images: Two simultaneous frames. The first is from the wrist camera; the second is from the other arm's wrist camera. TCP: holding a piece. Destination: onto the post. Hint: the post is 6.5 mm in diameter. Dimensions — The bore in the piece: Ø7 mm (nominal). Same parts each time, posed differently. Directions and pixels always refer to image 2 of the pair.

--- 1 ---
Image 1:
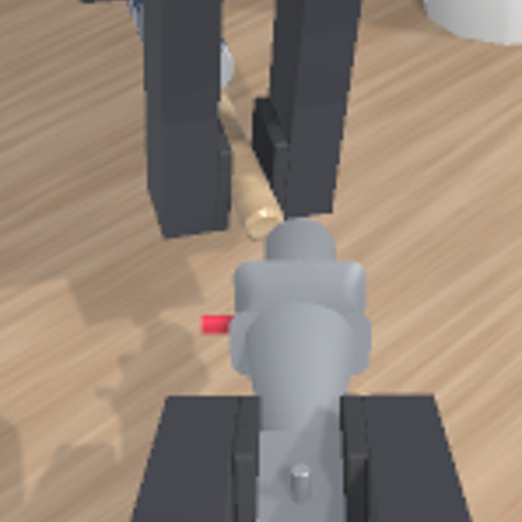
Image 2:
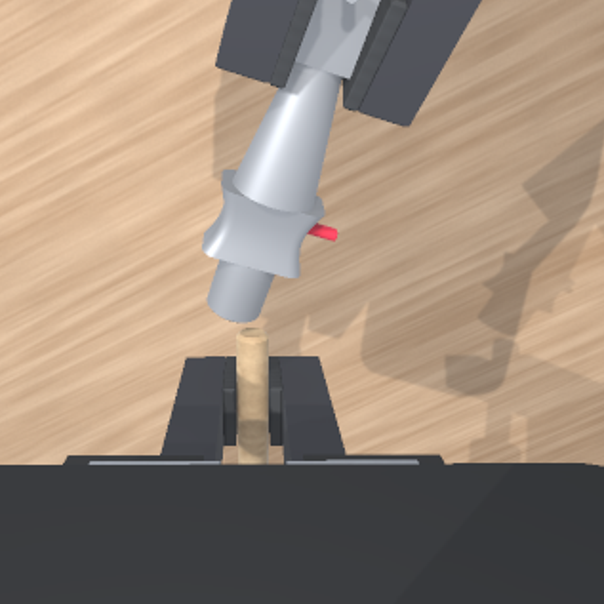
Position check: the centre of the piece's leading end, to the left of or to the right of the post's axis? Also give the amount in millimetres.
4 mm left
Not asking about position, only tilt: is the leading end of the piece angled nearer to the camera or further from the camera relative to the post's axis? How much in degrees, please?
11.4° further
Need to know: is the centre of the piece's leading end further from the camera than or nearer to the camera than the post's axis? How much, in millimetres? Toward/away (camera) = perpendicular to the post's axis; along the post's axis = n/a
0 mm
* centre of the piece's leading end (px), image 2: (233, 306)
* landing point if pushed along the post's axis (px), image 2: (233, 332)
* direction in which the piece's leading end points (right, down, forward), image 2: [-0.29, 0.80, 0.52]

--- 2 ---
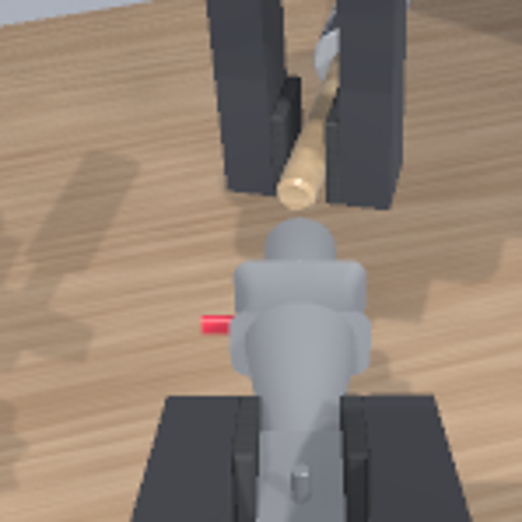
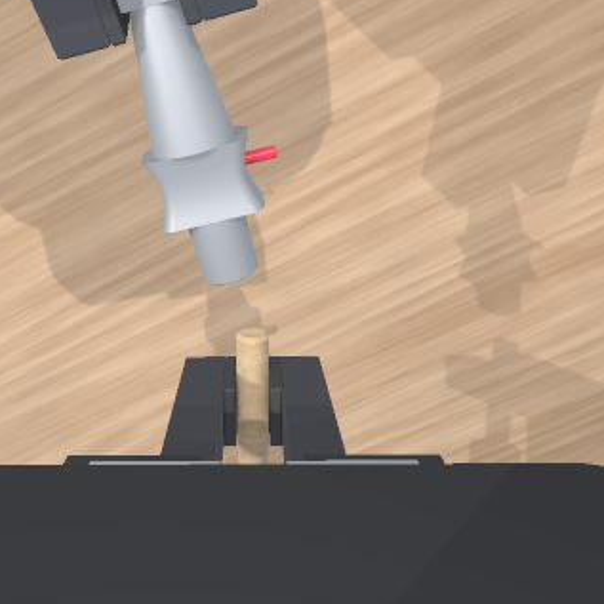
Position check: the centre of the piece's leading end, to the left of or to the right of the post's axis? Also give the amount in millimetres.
4 mm left
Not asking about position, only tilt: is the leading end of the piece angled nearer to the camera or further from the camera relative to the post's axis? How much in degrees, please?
7.1° further
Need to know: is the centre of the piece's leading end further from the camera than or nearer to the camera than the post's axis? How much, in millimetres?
0 mm
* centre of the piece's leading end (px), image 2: (231, 270)
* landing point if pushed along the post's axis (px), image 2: (232, 333)
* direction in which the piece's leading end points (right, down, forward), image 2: [0.24, 0.85, 0.47]

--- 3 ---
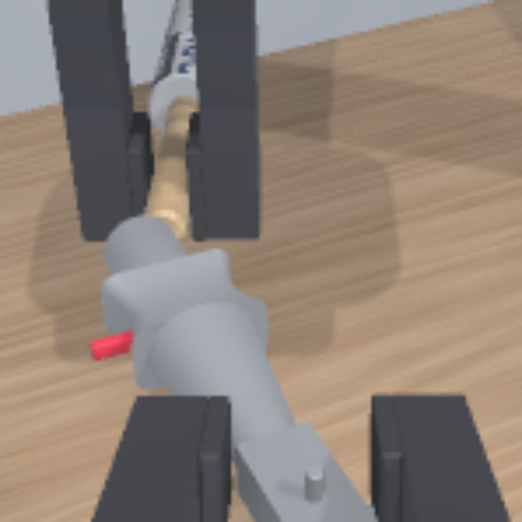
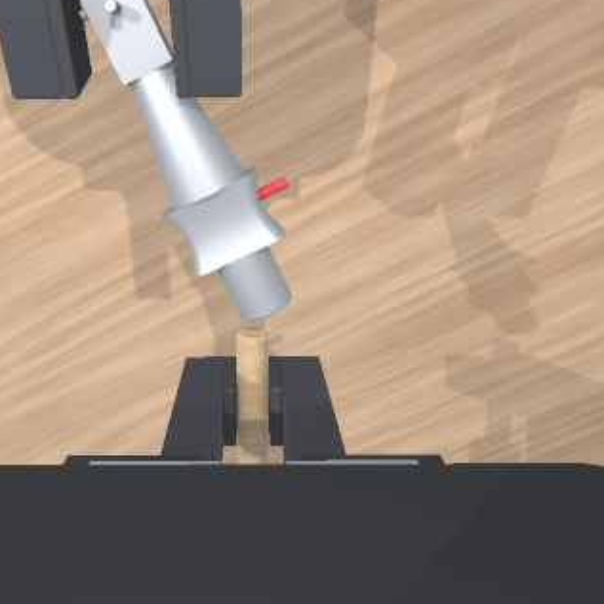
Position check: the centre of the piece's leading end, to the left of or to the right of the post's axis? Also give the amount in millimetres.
3 mm right
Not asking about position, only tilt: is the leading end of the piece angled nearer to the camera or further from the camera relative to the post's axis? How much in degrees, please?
3.8° nearer
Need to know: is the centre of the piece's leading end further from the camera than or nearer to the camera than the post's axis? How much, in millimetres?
1 mm nearer
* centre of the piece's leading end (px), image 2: (267, 307)
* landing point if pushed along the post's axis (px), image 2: (267, 333)
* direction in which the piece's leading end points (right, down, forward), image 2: [0.43, 0.86, 0.27]

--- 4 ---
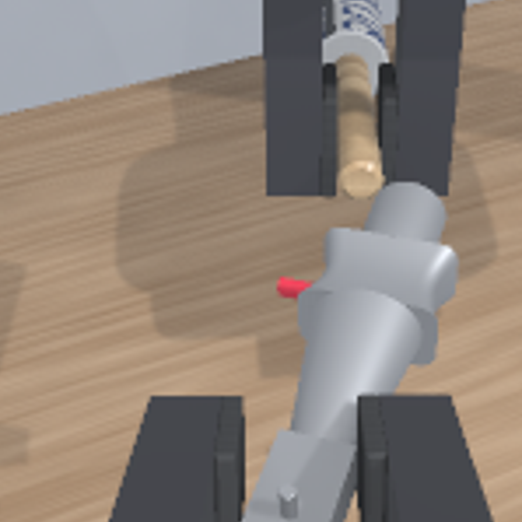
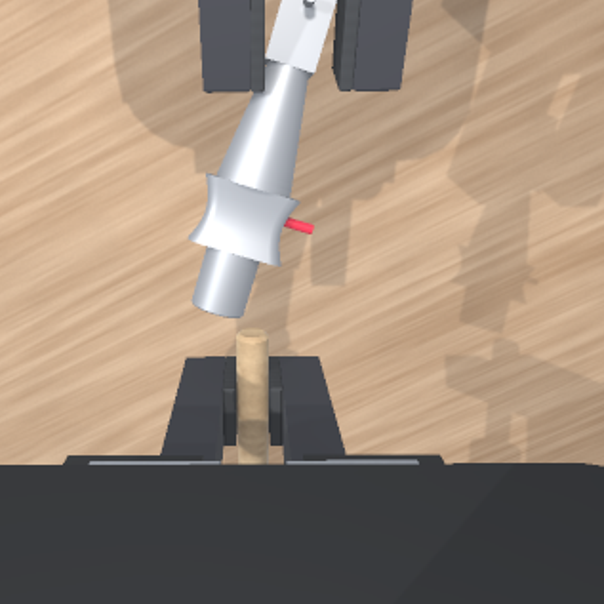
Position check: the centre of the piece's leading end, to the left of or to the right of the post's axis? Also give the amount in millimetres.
7 mm left
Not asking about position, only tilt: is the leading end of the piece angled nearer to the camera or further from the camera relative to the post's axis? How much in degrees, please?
9.9° nearer
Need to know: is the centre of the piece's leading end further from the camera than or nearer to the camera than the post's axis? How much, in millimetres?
2 mm further
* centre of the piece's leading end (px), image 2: (217, 309)
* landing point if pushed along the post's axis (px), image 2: (217, 327)
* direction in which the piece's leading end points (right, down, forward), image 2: [-0.28, 0.94, 0.19]

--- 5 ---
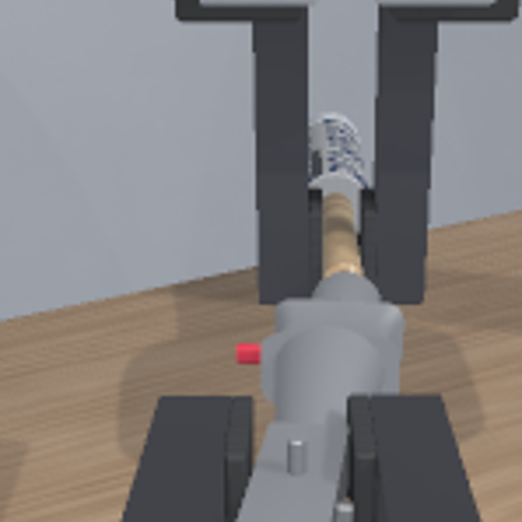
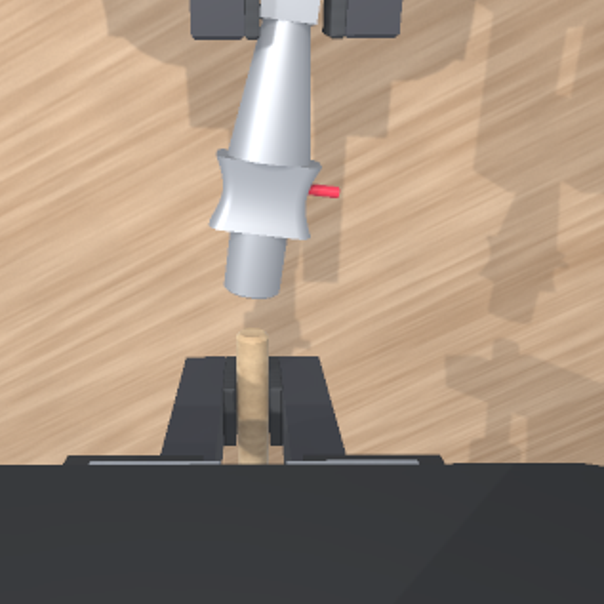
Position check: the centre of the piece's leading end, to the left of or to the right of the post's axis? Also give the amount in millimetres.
0 mm
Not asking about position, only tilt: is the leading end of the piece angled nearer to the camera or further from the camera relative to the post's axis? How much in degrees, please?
0.5° nearer
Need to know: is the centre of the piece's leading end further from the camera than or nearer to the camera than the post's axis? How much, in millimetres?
0 mm
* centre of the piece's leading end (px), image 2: (251, 289)
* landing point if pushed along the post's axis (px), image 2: (251, 332)
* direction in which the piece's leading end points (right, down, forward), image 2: [-0.12, 0.92, 0.36]
